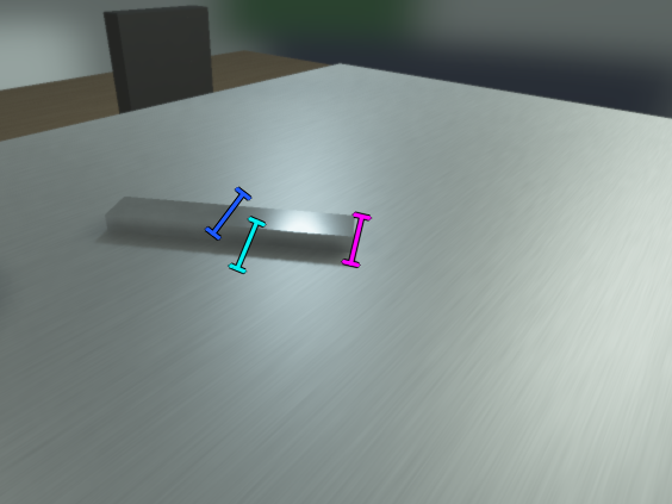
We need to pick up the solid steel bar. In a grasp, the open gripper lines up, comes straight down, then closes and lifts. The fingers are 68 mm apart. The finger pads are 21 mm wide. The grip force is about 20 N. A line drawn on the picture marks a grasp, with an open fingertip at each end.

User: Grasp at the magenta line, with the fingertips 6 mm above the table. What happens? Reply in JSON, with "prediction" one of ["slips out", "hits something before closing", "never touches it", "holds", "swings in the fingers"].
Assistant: {"prediction": "swings in the fingers"}
